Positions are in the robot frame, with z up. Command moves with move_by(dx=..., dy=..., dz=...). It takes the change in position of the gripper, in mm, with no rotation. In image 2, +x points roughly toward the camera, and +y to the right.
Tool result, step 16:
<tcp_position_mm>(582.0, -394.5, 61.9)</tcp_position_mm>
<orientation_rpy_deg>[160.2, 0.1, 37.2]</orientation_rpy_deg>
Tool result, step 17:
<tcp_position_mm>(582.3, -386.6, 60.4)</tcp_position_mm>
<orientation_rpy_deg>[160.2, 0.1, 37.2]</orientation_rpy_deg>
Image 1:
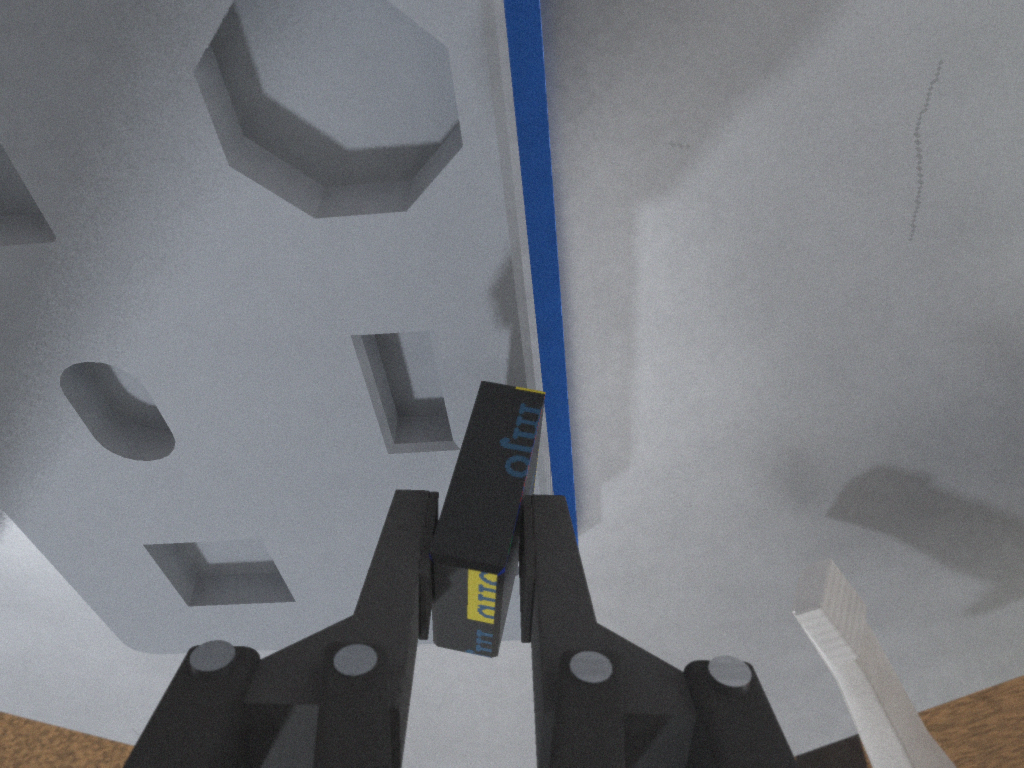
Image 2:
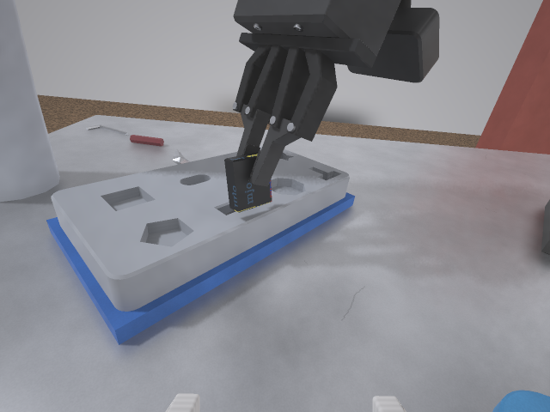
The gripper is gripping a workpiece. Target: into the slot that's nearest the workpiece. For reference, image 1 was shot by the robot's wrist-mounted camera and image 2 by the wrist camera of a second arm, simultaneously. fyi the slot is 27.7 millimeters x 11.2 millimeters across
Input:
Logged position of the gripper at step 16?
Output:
(582.0, -394.5, 61.9)
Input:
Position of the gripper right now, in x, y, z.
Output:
(582.3, -386.6, 60.4)
